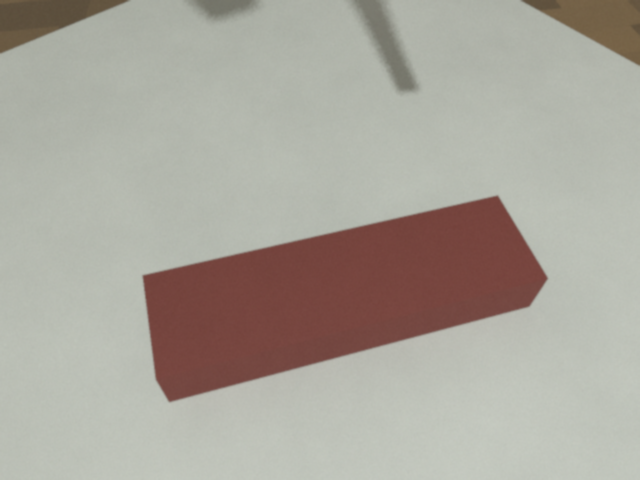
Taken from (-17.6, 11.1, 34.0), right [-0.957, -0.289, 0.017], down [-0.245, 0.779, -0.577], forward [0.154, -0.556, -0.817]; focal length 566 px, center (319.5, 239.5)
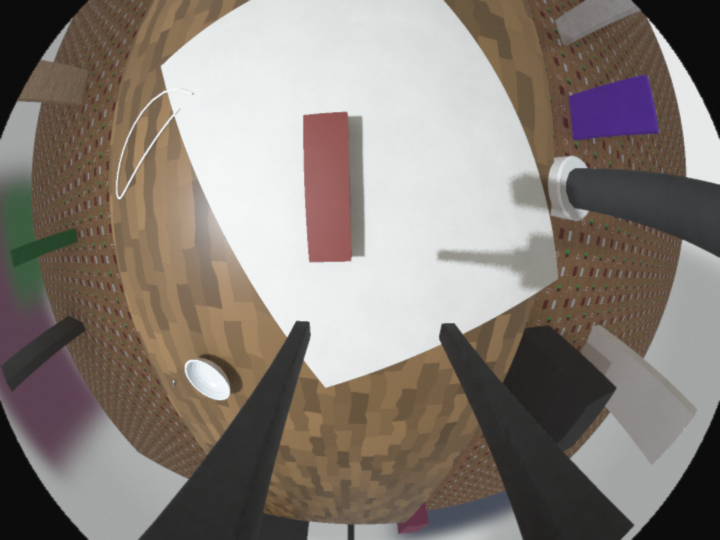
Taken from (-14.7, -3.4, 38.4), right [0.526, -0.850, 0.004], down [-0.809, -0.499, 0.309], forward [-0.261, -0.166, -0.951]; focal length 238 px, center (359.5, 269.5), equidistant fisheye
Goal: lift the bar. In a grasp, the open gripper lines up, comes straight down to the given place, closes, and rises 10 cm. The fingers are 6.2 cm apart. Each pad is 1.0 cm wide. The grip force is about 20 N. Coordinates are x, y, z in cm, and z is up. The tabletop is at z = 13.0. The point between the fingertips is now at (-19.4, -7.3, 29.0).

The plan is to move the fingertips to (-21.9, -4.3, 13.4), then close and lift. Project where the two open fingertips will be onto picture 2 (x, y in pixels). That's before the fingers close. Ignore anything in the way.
(303, 256) and (359, 258)

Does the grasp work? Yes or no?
Yes
